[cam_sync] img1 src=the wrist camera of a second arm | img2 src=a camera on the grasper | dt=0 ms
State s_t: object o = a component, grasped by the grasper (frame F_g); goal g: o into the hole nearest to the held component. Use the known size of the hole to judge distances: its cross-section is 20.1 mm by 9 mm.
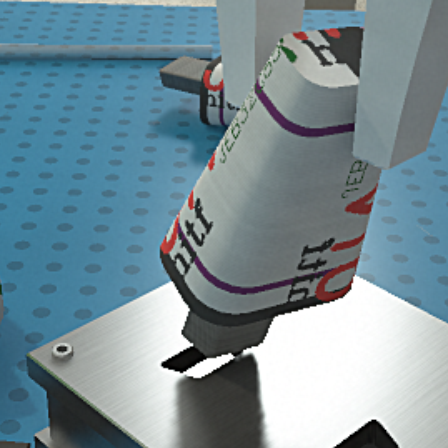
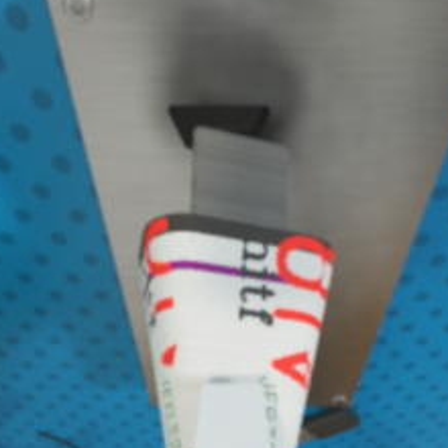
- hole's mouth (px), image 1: [207, 354]
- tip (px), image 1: [227, 337]
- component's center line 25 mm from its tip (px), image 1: [260, 258]
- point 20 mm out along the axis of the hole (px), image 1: [211, 275]
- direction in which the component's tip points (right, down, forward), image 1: [-0.21, 0.64, 0.74]
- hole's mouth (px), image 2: [219, 128]
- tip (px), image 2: [237, 150]
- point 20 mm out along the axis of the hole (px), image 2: [218, 197]
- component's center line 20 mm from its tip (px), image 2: [235, 244]
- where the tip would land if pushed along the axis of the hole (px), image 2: [237, 138]
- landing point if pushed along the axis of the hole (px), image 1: [227, 351]

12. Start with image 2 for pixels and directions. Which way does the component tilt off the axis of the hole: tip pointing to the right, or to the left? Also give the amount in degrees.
1.2° right

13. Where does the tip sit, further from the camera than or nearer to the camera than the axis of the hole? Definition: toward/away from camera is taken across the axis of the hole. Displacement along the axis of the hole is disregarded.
further

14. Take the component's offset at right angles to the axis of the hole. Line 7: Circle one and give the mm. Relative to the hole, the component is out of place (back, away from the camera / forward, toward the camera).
Back, away from the camera, 2.0 mm

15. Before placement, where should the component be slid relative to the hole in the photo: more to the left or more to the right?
It should be slid more to the left.

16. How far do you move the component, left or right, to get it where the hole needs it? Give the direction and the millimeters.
3.7 mm left

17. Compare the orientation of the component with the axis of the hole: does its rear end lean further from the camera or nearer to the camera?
further

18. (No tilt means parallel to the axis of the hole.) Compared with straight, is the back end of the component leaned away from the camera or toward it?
Away from the camera

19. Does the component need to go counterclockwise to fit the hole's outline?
Yes
